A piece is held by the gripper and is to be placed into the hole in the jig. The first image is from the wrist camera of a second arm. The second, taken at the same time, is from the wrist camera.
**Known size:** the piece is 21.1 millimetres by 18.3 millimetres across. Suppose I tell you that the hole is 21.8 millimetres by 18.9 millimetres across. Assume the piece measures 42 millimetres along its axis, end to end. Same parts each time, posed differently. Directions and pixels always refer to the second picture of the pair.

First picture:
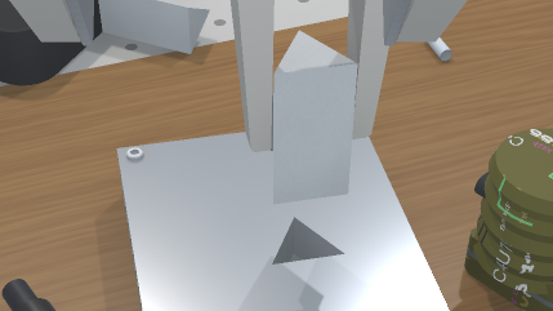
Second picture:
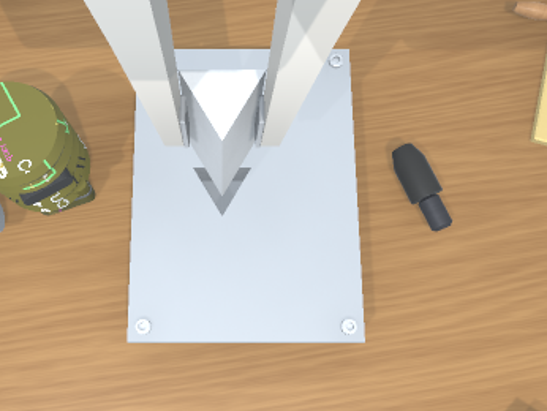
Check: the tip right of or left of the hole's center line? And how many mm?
0.0 mm

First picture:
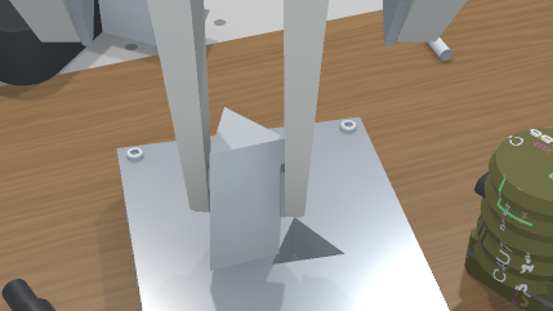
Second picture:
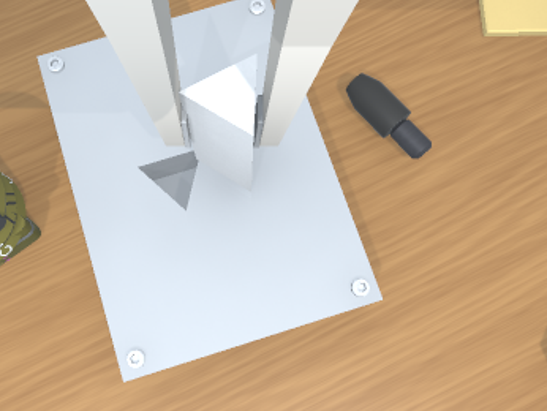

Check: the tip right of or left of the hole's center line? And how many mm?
Right, 19.5 mm

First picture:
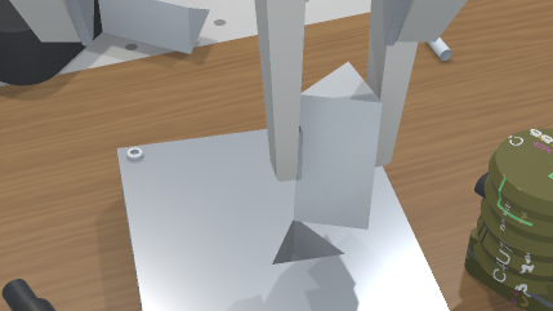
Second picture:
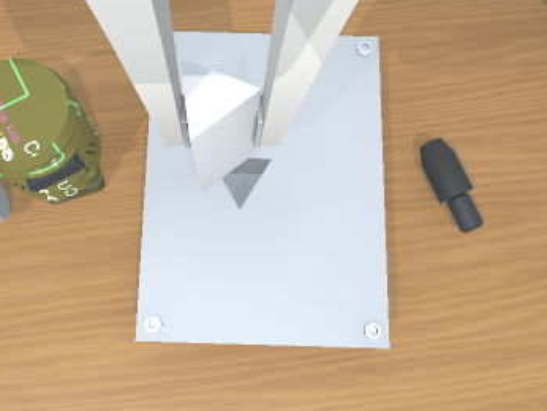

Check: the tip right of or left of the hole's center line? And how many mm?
Left, 8.2 mm

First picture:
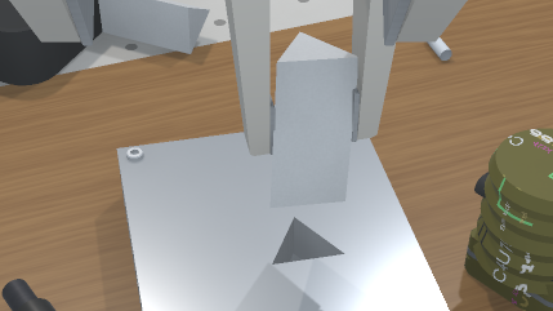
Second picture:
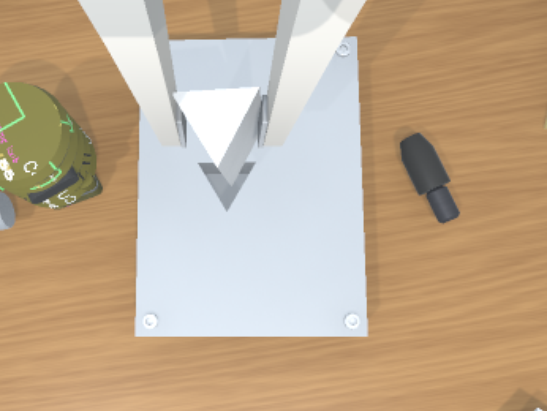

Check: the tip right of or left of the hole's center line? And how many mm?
Right, 1.9 mm
